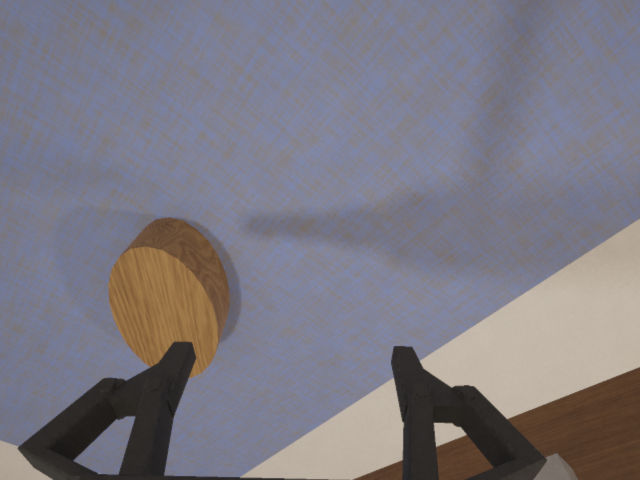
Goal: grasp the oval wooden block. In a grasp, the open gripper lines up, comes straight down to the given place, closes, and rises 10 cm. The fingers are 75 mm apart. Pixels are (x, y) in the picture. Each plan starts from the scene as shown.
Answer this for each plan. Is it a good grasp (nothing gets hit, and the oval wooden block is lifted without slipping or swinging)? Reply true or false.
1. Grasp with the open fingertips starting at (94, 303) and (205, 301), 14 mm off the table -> false
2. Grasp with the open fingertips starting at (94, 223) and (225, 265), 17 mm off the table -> false
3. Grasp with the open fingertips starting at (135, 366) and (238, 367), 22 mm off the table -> false
